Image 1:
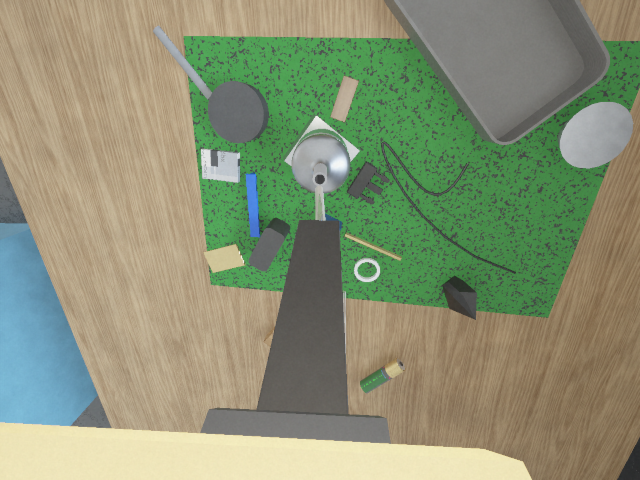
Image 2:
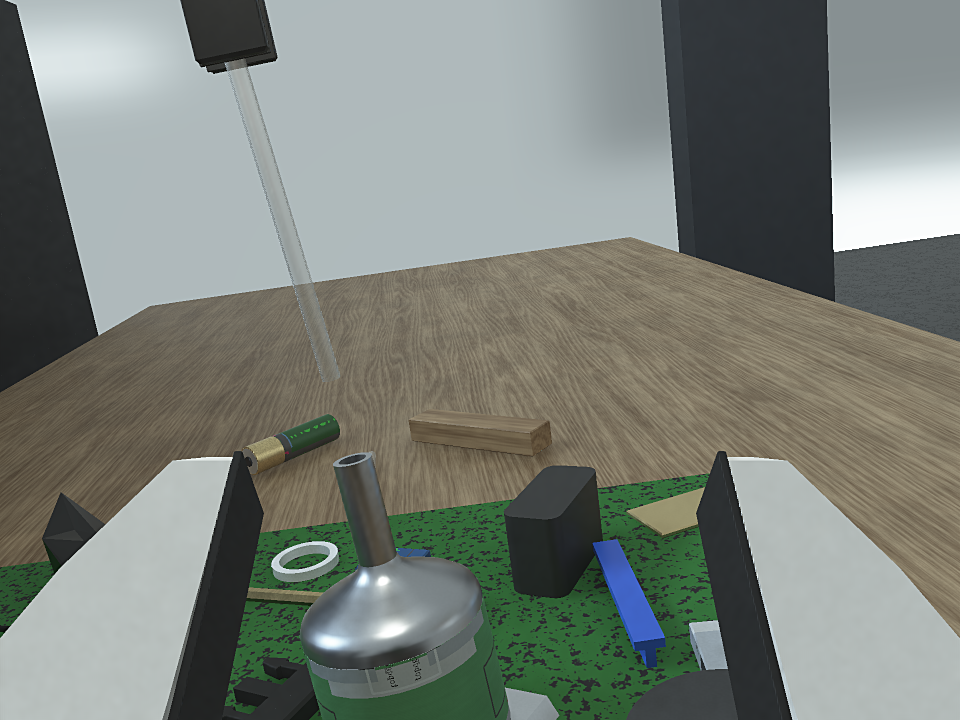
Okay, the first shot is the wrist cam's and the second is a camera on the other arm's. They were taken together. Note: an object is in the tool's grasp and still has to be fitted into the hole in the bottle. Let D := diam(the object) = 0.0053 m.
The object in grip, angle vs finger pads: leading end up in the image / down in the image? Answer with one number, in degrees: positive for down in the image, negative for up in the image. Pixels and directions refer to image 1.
5.2
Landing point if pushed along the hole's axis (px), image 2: (352, 459)
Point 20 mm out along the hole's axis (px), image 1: (319, 186)
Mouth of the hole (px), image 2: (352, 459)
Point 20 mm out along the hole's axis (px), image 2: (335, 393)
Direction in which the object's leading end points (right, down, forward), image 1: [0.01, -0.39, 0.92]
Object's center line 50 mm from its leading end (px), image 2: (278, 205)
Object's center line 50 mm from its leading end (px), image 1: (320, 210)

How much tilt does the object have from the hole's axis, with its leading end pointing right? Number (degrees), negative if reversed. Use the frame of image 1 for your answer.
-1.5
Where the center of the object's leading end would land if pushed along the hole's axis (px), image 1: (319, 179)
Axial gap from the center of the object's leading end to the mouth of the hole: 24.2 mm
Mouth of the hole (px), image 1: (319, 179)
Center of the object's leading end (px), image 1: (319, 189)

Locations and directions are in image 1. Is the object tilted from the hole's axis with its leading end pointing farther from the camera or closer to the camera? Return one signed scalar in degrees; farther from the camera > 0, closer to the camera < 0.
3.6

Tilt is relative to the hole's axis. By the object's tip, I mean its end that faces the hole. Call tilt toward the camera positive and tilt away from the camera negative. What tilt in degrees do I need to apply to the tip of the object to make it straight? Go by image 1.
+3.6°
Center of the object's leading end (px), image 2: (331, 378)
